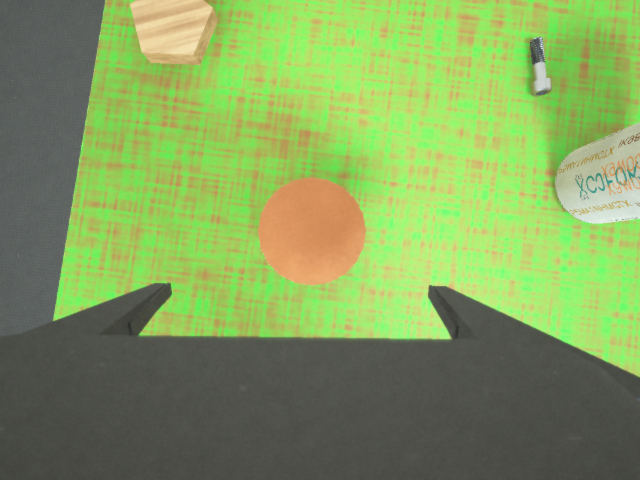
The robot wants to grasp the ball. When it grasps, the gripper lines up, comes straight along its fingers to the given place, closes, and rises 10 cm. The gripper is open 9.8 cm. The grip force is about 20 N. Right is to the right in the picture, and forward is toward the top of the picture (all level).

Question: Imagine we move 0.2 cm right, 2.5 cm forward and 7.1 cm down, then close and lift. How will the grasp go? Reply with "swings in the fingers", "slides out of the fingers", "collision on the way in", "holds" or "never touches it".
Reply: holds

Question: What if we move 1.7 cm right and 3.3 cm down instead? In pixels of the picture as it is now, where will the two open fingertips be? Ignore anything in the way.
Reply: (237, 282) and (445, 284)
